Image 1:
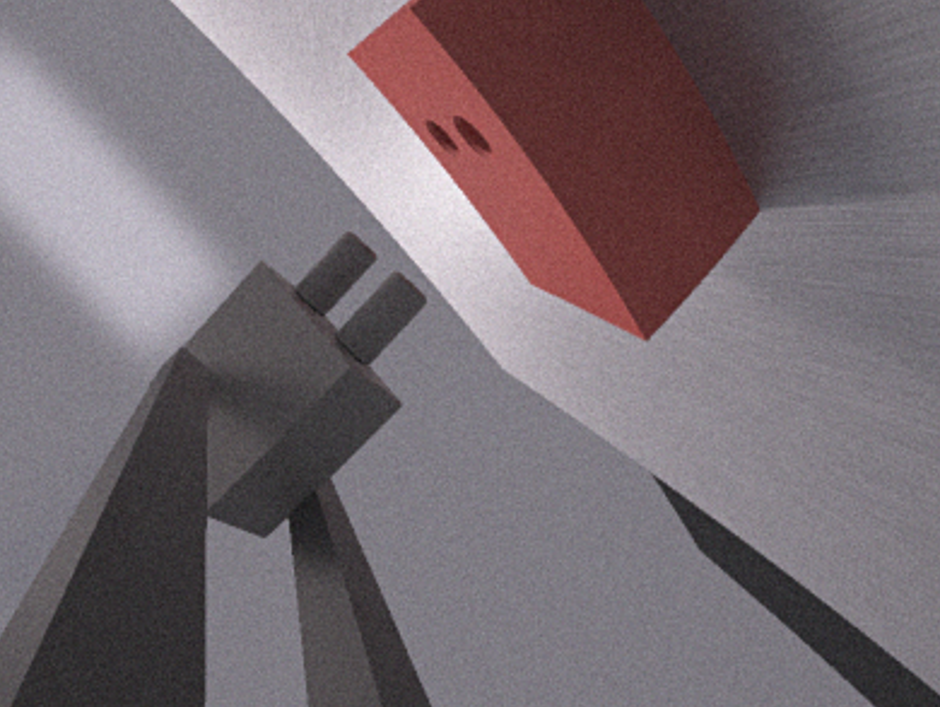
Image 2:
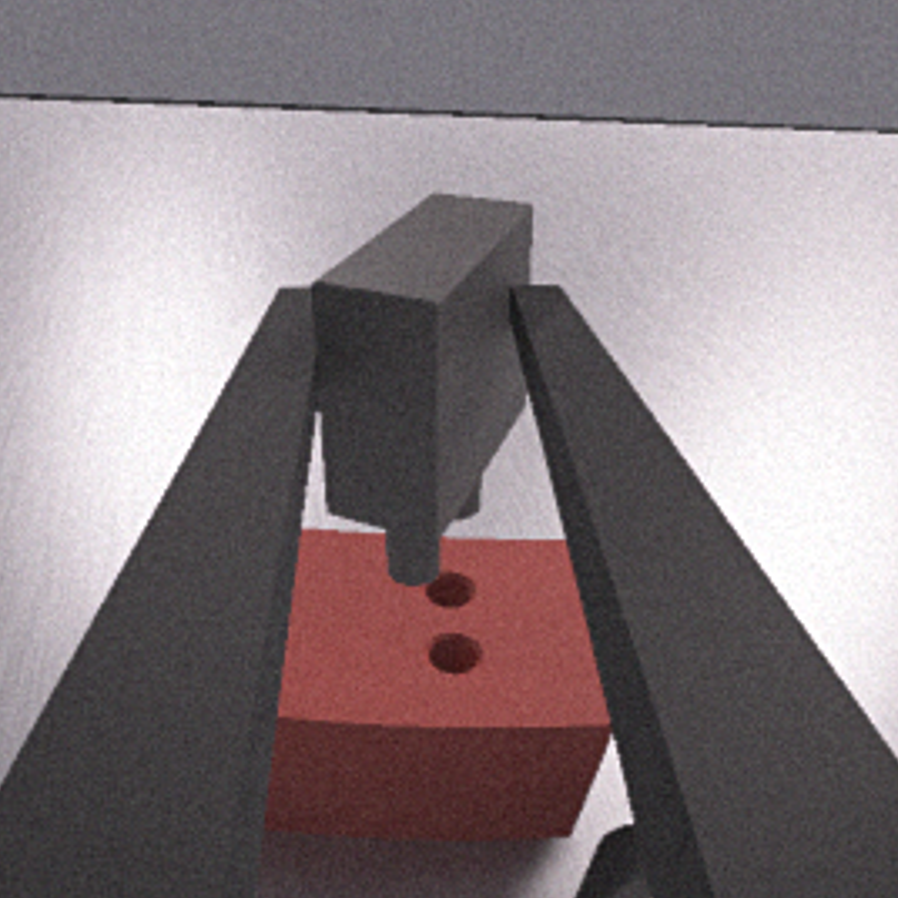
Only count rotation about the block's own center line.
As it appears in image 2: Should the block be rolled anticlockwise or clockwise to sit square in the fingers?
anticlockwise

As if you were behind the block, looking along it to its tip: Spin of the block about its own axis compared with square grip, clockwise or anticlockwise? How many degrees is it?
25 degrees clockwise
